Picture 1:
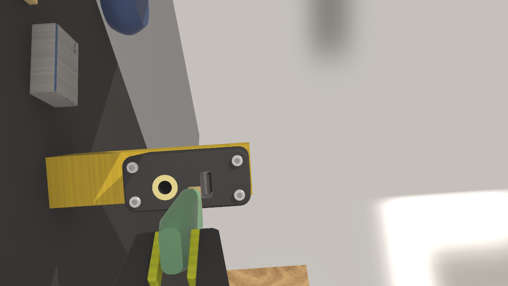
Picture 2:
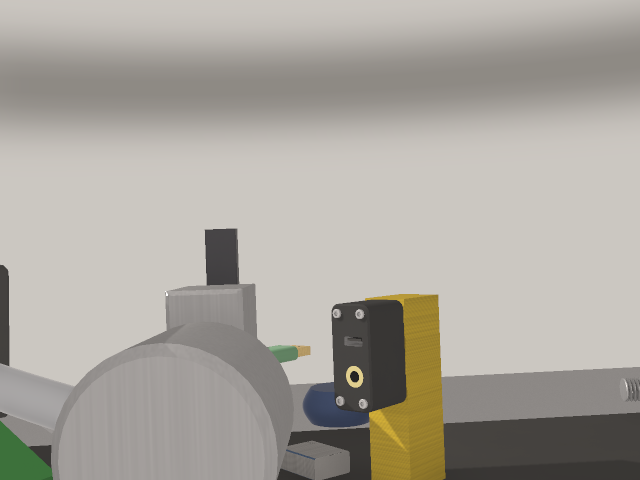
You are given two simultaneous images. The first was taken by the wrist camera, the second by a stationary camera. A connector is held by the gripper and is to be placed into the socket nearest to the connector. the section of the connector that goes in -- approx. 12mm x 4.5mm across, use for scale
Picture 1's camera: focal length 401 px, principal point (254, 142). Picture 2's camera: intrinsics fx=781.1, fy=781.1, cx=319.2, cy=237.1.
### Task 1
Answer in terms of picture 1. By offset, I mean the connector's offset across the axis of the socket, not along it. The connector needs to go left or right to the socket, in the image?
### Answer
Left
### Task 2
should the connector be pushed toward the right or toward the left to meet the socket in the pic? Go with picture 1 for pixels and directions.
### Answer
toward the left
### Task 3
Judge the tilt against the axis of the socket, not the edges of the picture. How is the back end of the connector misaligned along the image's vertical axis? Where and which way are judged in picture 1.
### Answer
Tilted down
